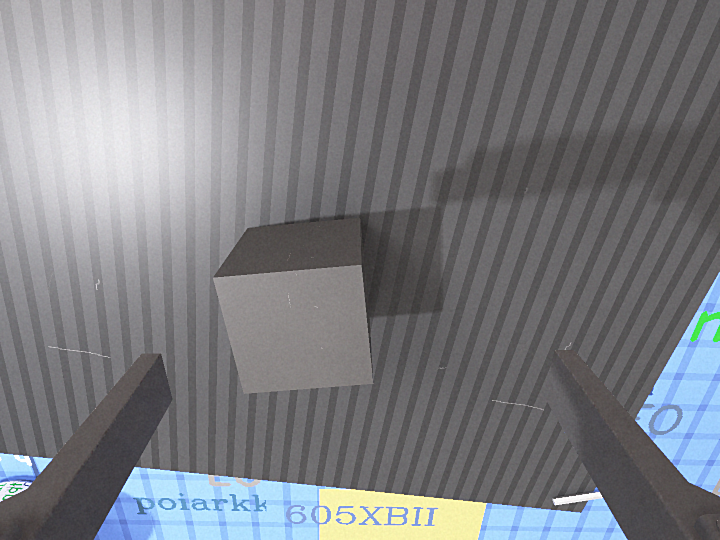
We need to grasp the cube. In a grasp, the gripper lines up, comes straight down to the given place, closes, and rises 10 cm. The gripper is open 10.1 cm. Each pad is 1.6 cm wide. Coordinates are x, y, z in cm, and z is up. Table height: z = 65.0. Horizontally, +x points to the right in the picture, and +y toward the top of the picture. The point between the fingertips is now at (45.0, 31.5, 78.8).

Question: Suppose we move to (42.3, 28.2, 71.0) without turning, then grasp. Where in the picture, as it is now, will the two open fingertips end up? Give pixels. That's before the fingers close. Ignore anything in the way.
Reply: (191, 323) and (408, 321)

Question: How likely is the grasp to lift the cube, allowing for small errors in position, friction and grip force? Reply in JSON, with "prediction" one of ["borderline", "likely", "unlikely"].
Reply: {"prediction": "likely"}
